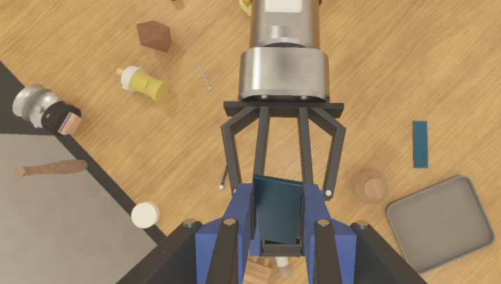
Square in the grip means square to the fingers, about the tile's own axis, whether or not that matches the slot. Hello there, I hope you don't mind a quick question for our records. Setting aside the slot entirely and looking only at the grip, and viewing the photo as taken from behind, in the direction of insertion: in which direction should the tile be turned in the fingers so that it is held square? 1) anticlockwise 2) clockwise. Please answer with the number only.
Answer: 1
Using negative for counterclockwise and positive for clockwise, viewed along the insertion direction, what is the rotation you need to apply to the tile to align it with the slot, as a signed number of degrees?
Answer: -10°
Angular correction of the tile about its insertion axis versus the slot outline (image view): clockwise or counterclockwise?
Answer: counterclockwise
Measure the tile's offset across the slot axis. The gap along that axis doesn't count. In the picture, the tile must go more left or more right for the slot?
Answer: More right
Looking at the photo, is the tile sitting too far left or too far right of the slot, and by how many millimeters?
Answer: Too far left, 3 mm
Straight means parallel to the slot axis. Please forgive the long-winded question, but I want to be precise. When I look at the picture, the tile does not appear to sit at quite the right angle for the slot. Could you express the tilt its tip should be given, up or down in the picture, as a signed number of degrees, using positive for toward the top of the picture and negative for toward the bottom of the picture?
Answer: +12°
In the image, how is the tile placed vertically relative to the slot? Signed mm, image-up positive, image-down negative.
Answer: -3 mm
